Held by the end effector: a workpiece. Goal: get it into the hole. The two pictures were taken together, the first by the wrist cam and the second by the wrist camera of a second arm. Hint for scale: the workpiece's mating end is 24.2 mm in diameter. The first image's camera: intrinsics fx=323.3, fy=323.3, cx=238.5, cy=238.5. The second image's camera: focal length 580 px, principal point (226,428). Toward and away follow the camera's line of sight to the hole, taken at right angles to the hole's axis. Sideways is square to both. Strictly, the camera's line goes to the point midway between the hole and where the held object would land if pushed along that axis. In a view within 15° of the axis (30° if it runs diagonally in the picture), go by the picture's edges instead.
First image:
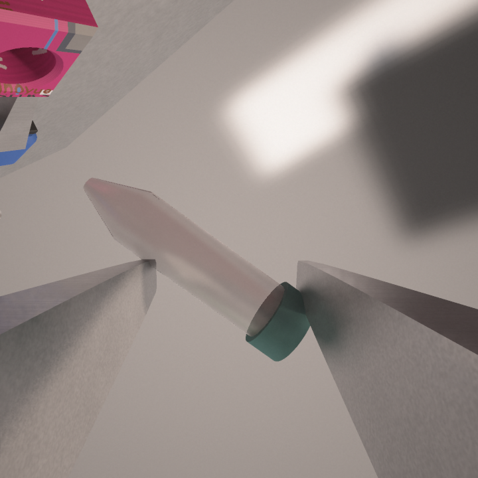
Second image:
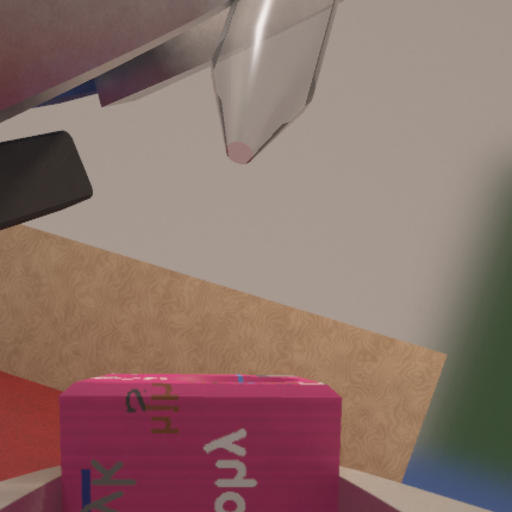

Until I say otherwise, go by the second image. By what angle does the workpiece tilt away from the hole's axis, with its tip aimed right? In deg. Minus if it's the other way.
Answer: -13.3
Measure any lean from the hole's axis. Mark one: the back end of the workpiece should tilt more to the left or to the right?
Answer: left
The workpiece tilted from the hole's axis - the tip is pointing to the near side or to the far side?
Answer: near side
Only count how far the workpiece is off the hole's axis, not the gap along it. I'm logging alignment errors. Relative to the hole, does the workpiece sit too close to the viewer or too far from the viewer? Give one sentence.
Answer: It sits too far from the viewer.
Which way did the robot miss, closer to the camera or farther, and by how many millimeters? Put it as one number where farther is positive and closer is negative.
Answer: +3.2 mm
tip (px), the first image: (88,183)
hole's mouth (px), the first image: (24,71)
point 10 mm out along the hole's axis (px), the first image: (36,96)
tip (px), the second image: (239,153)
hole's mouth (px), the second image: (232,379)
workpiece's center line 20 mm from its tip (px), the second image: (260,85)
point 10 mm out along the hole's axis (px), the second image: (233,332)
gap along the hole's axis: 48.2 mm
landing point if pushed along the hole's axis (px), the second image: (236,378)
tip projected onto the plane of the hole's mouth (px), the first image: (29,66)
